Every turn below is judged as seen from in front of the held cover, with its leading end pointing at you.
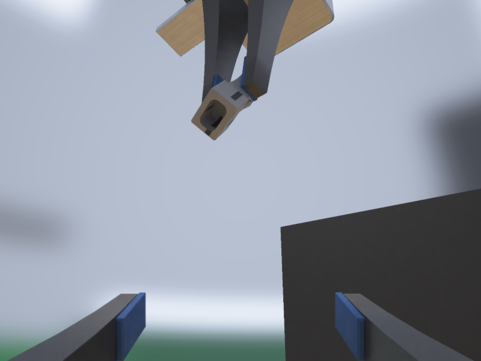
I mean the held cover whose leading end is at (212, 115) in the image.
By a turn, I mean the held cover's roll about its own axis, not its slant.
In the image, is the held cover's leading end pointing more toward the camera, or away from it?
Toward
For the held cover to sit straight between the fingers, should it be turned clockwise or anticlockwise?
Clockwise
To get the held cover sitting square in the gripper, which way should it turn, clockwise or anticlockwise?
Clockwise
